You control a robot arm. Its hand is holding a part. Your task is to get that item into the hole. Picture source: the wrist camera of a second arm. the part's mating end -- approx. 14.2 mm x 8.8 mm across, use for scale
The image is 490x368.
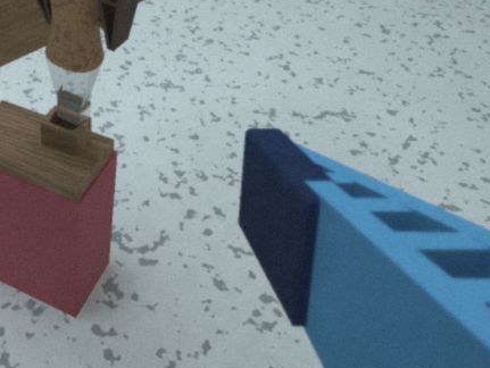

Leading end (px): (71,114)
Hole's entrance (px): (66,119)
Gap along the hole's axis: 7 mm
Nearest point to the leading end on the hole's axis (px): (66,106)
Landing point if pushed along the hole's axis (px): (71,127)
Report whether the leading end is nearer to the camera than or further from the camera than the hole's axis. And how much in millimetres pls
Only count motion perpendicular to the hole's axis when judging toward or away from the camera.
6 mm nearer
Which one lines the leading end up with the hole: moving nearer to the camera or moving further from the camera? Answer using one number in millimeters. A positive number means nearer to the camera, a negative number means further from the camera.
-6
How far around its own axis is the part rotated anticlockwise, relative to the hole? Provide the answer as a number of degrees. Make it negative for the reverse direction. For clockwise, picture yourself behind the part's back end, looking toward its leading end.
-3
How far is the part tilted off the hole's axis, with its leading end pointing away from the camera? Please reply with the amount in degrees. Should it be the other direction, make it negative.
11
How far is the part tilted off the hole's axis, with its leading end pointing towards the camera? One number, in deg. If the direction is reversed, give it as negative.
-11
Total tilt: 11°
